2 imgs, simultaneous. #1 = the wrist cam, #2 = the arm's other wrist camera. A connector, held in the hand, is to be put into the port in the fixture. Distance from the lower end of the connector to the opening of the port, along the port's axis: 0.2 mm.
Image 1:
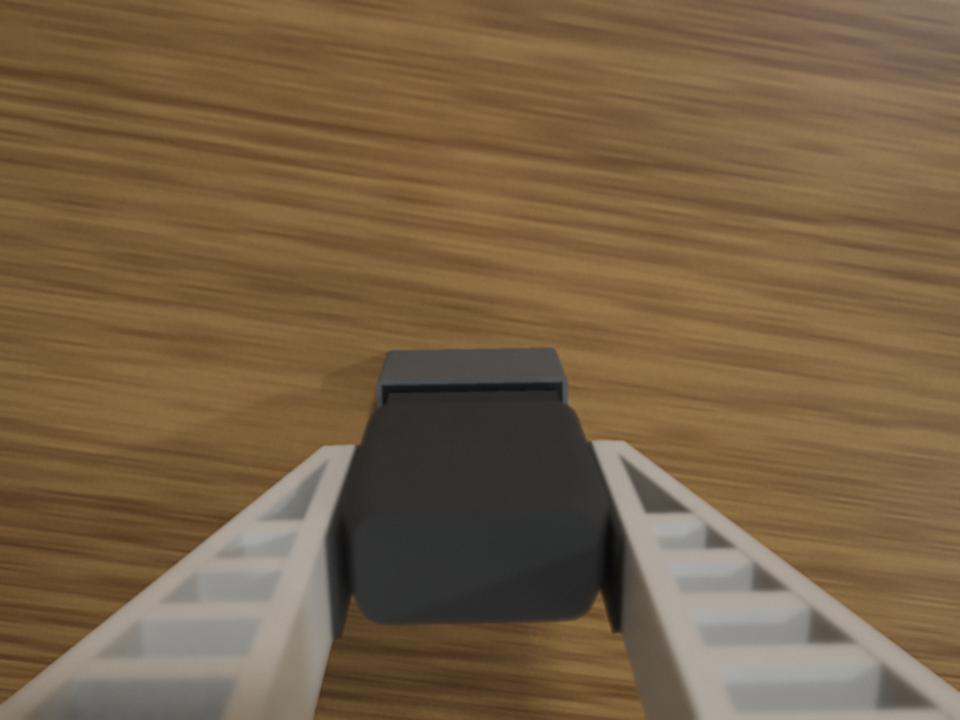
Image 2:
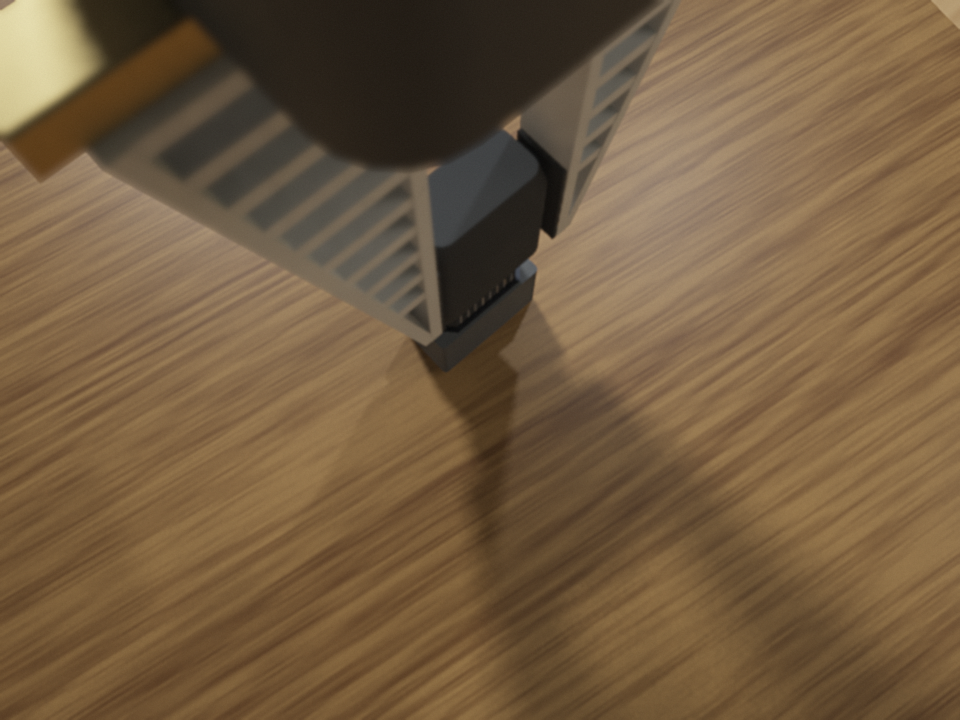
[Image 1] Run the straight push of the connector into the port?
Yes. It's lined up and straight, so push it straight in.
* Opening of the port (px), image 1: [472, 421]
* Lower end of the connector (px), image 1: [473, 422]
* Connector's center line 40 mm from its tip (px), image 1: [475, 567]
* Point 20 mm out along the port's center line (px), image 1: [474, 481]
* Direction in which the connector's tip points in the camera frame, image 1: [-0.01, -0.28, 0.96]
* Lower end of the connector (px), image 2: [471, 287]
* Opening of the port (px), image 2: [470, 287]
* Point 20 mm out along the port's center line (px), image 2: [470, 243]
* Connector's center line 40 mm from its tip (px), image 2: [468, 186]
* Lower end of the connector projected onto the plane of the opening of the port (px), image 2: [471, 287]
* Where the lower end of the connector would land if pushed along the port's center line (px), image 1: [473, 421]

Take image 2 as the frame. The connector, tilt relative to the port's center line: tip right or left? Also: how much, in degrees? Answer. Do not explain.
0°

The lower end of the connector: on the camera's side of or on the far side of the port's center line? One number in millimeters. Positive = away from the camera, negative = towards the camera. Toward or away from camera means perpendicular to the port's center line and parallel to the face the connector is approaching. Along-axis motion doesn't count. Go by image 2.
0.0
